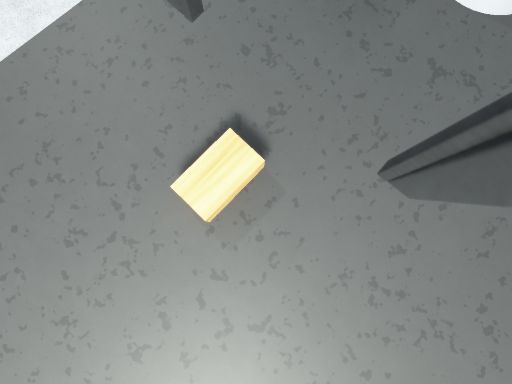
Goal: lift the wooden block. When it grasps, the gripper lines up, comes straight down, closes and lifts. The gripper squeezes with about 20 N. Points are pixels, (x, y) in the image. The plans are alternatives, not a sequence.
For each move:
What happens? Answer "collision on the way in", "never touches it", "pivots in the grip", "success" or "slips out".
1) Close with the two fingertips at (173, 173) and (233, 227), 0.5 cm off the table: success
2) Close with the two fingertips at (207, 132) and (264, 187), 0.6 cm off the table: success
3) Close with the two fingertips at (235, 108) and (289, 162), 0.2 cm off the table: never touches it
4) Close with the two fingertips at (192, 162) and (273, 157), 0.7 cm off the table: slips out
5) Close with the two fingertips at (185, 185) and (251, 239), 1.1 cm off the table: collision on the way in
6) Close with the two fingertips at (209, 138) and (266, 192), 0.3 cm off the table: success
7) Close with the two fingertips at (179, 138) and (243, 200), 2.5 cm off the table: never touches it
